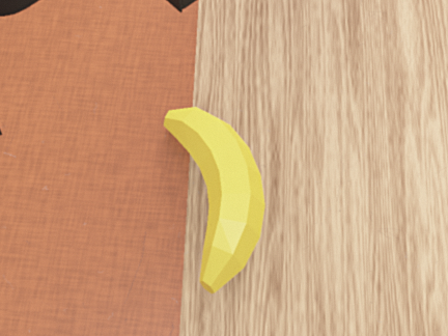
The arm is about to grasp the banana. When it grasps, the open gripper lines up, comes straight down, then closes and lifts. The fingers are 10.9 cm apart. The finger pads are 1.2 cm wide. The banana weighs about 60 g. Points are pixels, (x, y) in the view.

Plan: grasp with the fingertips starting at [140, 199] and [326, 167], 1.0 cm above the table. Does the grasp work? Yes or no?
Yes
